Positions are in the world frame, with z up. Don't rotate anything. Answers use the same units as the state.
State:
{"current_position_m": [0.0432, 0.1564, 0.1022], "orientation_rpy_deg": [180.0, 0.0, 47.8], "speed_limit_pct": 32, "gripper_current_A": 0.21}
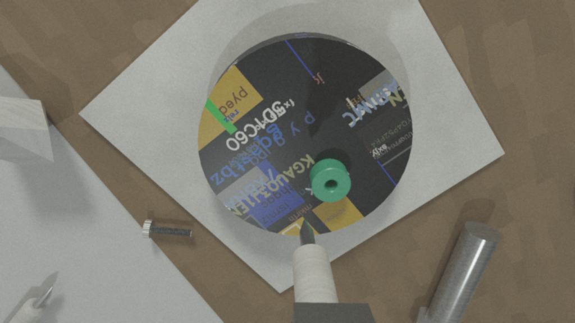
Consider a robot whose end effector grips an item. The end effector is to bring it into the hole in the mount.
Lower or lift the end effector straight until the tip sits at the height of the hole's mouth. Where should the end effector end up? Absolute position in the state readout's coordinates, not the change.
[0.0432, 0.1564, 0.0791]
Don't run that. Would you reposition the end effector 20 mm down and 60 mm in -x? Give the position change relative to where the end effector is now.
[-0.0600, 0.0000, -0.0200]
